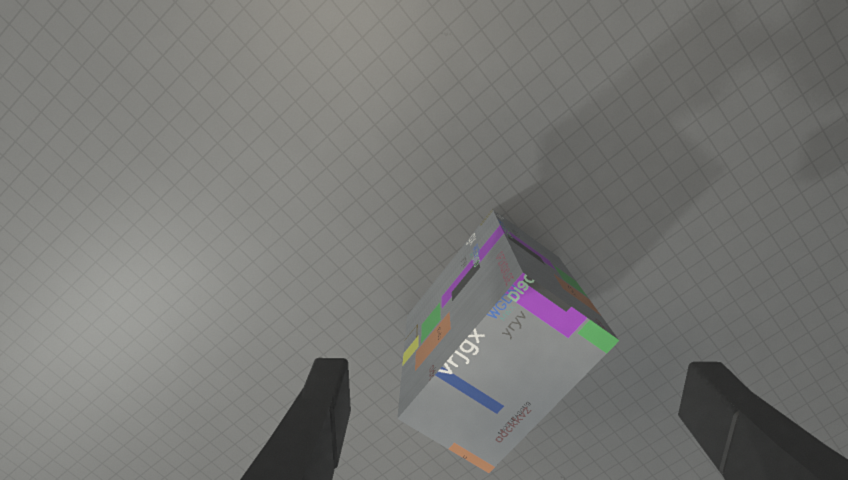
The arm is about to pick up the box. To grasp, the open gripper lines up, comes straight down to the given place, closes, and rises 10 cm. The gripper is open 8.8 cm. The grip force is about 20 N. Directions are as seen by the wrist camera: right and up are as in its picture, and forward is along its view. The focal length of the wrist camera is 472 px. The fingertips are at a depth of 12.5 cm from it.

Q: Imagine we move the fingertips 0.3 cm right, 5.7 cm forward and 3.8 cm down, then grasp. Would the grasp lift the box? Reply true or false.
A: false

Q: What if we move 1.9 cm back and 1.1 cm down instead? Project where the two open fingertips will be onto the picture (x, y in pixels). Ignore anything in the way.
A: (336, 461) and (729, 466)

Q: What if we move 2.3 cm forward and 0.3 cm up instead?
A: (361, 354) and (642, 357)
